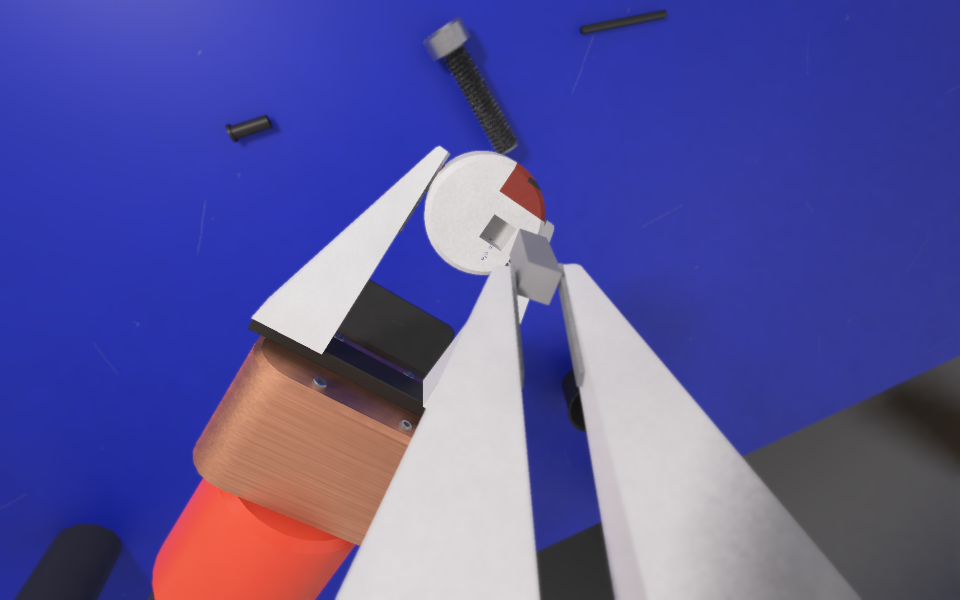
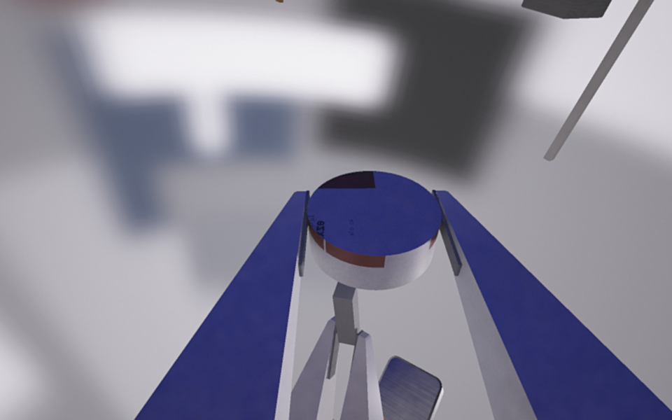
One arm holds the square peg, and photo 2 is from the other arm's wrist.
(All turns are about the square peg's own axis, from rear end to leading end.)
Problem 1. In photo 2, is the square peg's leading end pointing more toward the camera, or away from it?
toward
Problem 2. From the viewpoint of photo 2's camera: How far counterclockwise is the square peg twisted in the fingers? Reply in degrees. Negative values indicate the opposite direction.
21
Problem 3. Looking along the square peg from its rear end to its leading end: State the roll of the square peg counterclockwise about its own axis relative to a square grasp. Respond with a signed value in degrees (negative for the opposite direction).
-21
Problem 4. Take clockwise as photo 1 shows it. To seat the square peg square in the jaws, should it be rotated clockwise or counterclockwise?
counterclockwise
